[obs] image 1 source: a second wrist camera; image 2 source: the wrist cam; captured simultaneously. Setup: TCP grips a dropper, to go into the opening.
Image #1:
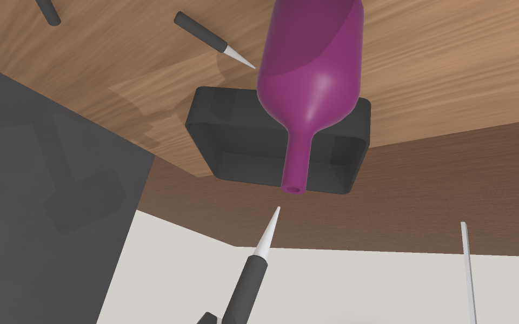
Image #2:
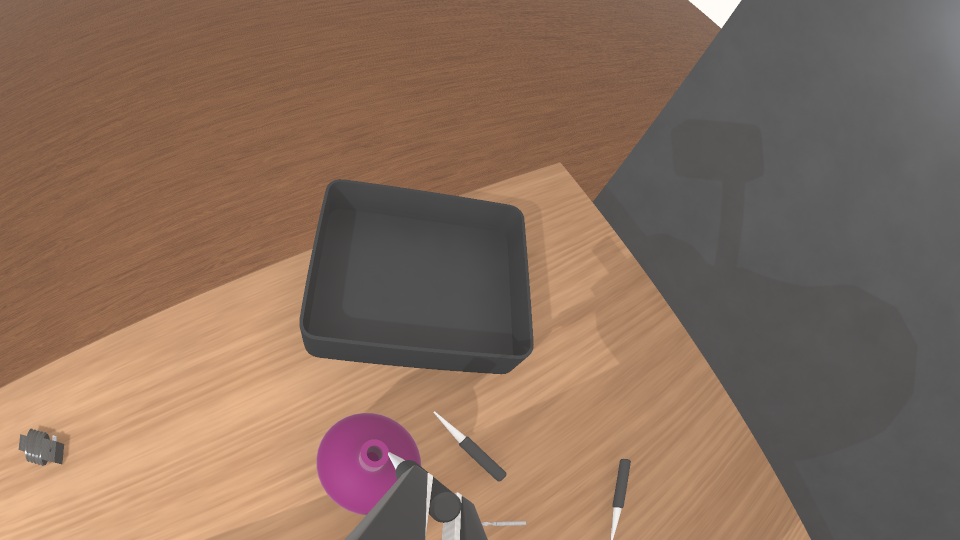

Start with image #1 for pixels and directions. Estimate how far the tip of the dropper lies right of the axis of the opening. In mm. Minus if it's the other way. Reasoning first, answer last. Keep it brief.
Tip at [279, 207], opening at [293, 189]
Gap along the axis ≈ 10.3 mm
Pushed straight in, it lands at [282, 187]
Its miss has a component of 11.1 px left
Scale that way ≈ 2.0 px/mm
Offset = 11.1 / 2.0 = 5.6 mm
Answer: -5.6
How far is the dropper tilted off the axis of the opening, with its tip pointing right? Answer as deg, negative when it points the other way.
+10
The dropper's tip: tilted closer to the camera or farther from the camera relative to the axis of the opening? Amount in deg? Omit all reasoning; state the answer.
farther, 17°
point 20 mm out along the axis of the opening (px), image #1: [287, 228]
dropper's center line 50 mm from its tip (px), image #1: [239, 307]
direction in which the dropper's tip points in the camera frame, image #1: [0.34, -0.69, 0.64]
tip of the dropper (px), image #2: [389, 453]
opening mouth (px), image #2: [374, 453]
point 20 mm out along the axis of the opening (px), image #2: [377, 448]
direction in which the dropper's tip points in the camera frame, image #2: [-0.41, 0.16, 0.90]
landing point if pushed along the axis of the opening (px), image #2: [387, 456]
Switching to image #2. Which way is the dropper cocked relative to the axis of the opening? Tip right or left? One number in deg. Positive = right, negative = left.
-9
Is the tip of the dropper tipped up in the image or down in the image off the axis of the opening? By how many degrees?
up, 18°
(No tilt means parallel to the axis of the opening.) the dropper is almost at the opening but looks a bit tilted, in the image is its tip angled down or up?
its tip is angled up.
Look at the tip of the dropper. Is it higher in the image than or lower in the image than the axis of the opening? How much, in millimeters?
lower, 0.7 mm
